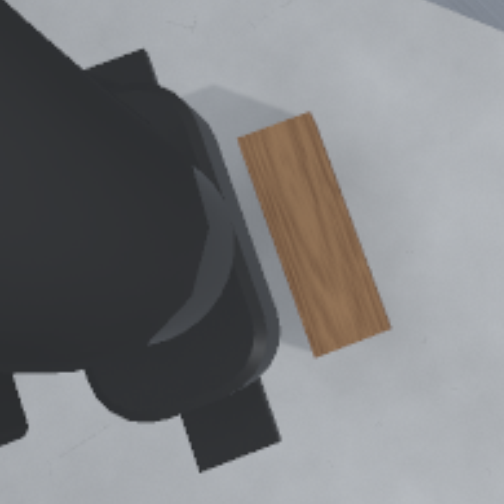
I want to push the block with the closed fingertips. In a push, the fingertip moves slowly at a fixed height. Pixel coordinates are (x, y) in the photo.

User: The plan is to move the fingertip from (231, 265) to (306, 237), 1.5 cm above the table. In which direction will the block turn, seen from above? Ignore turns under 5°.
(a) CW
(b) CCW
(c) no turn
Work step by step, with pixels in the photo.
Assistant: In the photo, it goes mostly right.
The center of mass is at (315, 234).
The push's line passes through the center of mass.
Pushing right, through the center of mass, slides it with almost no turn.
Answer: c
